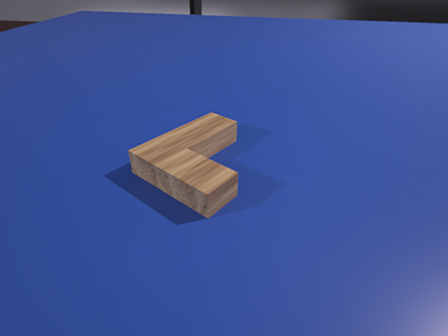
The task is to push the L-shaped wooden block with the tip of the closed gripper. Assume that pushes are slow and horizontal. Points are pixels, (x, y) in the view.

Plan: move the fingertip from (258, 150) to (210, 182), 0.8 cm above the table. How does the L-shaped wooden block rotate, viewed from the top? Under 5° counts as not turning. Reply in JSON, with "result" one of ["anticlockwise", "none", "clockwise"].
{"result": "clockwise"}
